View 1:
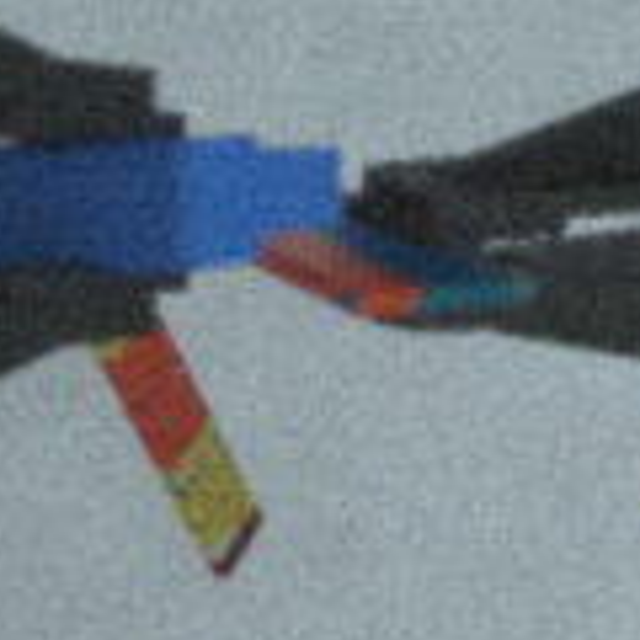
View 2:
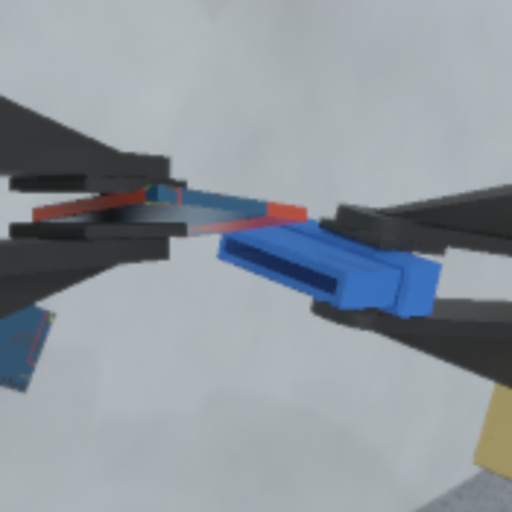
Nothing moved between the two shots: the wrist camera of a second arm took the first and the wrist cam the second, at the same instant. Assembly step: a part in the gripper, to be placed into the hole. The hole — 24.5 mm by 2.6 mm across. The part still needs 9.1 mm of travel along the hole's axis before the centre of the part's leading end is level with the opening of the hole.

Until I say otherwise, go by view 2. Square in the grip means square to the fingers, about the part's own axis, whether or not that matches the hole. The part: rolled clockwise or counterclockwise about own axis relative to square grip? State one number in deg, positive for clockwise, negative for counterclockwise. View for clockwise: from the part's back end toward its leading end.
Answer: -7
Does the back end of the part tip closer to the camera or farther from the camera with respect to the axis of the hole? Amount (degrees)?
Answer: closer, 5°
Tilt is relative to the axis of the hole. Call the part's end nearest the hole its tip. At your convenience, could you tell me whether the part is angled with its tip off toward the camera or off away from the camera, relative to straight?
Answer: Away
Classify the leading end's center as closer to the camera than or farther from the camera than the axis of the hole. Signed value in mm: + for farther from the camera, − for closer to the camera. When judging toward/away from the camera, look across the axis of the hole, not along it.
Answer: -1
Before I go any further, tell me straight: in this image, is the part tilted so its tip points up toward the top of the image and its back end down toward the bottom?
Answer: No
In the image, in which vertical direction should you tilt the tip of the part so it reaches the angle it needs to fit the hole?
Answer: Up
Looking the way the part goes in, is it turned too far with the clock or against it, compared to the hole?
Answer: Against it
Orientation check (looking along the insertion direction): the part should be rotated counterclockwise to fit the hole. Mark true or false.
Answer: False
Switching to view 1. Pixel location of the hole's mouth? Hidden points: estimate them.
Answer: [196, 184]
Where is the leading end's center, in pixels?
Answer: [249, 251]
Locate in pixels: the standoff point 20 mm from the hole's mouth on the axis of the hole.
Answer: [319, 169]
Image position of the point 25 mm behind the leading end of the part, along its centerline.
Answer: [402, 245]
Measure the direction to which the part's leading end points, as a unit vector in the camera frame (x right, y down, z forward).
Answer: [-0.38, -0.01, -0.93]
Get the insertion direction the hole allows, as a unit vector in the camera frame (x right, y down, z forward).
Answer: [-0.31, 0.06, -0.95]
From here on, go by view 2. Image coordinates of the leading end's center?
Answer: [243, 223]
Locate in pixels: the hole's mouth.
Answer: [278, 265]
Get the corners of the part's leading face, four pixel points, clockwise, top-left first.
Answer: [183, 225], [307, 207], [307, 221], [184, 238]
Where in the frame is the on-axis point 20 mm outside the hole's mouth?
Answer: [187, 266]
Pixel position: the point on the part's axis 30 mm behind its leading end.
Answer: [102, 205]
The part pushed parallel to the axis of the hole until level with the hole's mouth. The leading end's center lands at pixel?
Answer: [282, 224]
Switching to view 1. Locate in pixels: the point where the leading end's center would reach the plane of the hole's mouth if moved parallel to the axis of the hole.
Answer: [190, 262]
